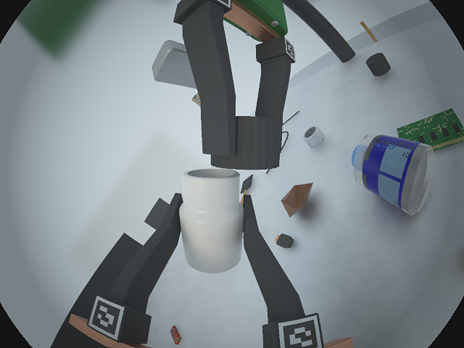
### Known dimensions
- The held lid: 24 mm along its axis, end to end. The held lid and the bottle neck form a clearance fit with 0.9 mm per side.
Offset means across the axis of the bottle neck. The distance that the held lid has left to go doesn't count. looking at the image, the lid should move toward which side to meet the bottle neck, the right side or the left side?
the left side
